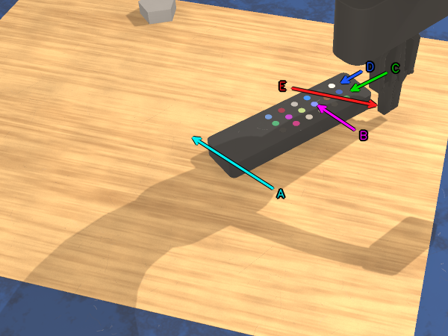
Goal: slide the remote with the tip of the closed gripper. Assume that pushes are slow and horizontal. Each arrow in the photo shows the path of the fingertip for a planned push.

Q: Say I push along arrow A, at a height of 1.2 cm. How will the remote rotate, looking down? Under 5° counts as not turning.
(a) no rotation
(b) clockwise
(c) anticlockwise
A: b
